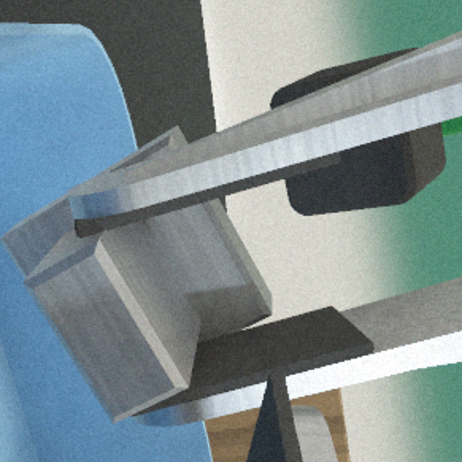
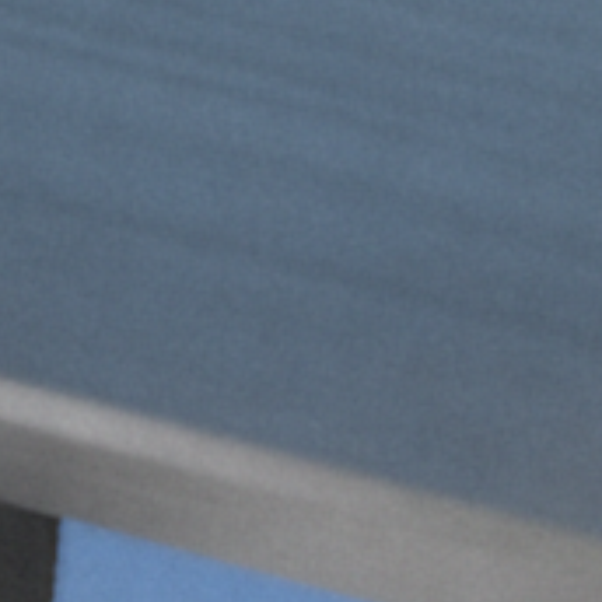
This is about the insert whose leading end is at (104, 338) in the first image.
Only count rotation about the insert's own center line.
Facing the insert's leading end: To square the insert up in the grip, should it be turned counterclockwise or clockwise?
Clockwise
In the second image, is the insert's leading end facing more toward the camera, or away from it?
Away
